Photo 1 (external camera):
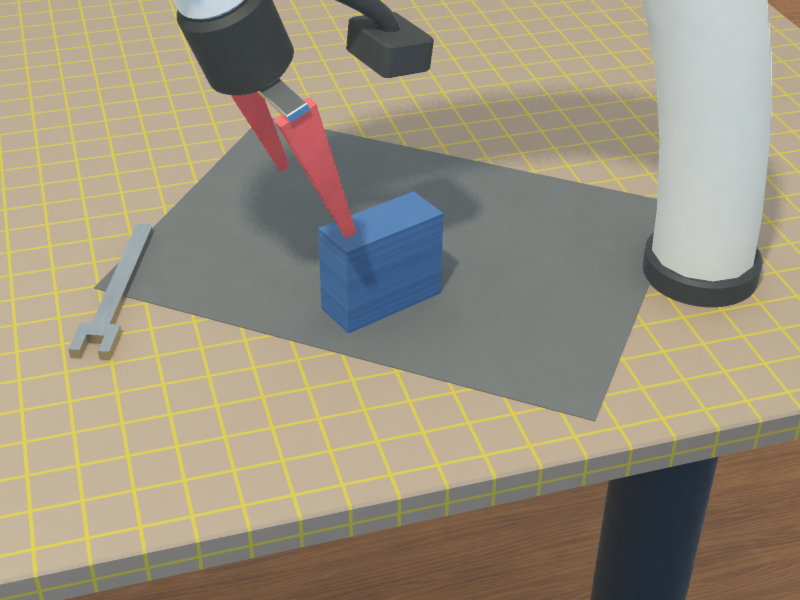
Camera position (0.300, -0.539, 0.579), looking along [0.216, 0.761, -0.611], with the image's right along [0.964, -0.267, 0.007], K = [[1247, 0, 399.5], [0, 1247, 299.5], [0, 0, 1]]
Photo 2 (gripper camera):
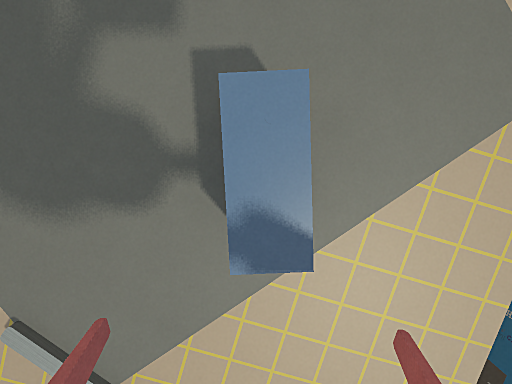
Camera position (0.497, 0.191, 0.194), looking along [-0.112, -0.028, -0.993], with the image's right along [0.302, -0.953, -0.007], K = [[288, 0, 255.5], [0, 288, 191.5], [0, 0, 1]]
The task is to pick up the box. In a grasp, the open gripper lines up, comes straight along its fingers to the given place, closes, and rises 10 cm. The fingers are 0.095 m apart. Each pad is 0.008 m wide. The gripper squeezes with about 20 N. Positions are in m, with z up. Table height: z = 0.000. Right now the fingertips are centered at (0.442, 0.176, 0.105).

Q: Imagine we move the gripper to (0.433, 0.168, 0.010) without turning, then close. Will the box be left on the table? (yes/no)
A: yes

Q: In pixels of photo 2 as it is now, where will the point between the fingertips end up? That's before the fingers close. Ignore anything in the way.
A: (262, 261)

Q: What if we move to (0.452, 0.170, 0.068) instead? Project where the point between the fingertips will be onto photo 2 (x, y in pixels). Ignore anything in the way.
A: (272, 265)

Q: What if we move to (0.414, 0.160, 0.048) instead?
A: (267, 323)
